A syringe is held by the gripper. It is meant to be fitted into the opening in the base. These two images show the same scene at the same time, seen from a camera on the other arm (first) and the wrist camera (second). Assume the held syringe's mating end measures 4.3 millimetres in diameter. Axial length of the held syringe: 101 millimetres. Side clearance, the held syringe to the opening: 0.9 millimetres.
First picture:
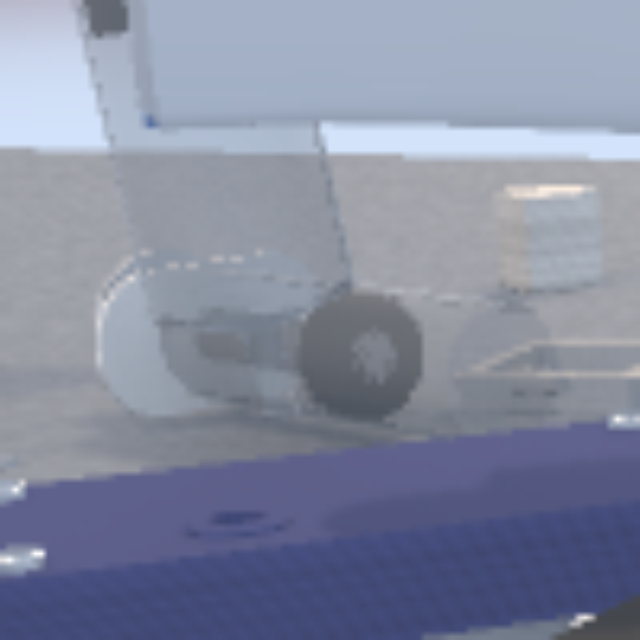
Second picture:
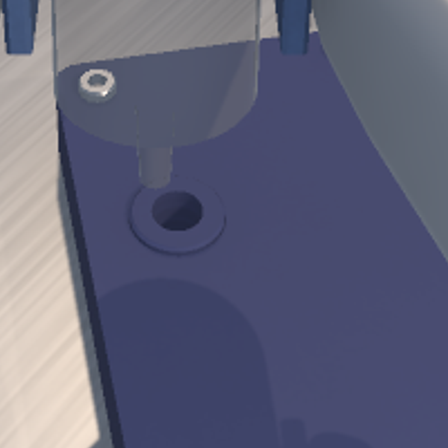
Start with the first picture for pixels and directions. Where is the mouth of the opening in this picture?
[237, 517]
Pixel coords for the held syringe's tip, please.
[281, 415]
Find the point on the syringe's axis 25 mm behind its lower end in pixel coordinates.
[228, 193]
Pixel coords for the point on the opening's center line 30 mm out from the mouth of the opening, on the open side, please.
[210, 252]
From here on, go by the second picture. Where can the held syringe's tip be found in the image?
[154, 178]
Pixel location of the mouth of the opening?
[177, 210]
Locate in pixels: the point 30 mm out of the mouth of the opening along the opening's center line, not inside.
[179, 18]
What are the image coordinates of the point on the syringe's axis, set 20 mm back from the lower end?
[155, 26]
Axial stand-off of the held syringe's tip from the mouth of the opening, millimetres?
11.8 mm
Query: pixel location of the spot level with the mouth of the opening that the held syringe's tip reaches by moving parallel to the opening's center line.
[155, 250]
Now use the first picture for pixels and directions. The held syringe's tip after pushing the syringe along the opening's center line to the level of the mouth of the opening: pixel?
[291, 518]
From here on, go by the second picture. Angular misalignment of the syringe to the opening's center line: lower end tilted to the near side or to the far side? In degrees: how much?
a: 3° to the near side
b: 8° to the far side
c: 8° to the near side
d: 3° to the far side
c
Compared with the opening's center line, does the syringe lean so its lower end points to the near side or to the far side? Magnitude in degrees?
near side, 8°
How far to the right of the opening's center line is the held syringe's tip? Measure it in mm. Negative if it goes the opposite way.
-2.6
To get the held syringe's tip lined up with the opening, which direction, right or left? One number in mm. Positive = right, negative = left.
2.6
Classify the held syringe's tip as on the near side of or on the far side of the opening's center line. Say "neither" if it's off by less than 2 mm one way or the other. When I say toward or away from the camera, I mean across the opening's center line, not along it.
near side
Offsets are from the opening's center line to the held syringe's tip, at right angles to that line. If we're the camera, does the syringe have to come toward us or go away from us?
away from us
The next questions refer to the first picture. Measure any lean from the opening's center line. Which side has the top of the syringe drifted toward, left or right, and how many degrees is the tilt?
Left, 7°
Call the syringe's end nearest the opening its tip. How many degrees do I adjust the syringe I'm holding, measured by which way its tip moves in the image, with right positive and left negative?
-7°
